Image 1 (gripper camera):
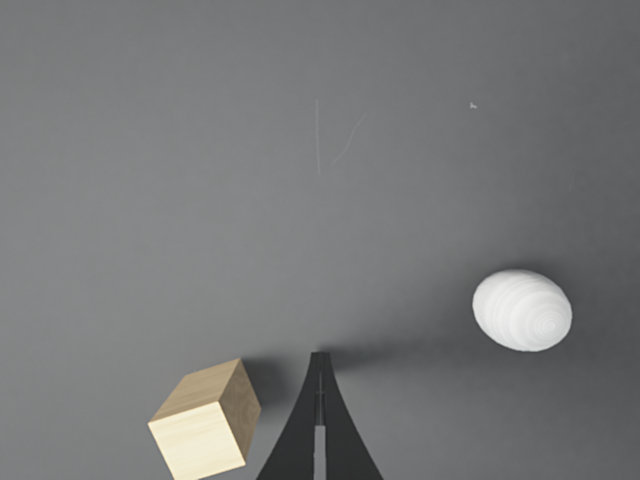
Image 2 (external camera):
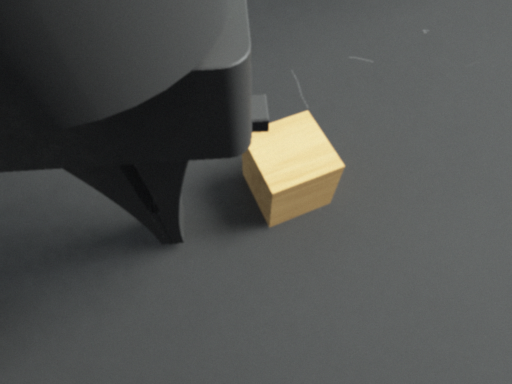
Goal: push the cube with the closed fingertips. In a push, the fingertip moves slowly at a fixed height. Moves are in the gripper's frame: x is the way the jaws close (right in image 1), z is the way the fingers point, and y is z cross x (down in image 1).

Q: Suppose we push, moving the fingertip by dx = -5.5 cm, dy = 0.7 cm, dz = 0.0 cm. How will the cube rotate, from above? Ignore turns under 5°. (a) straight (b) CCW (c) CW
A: b
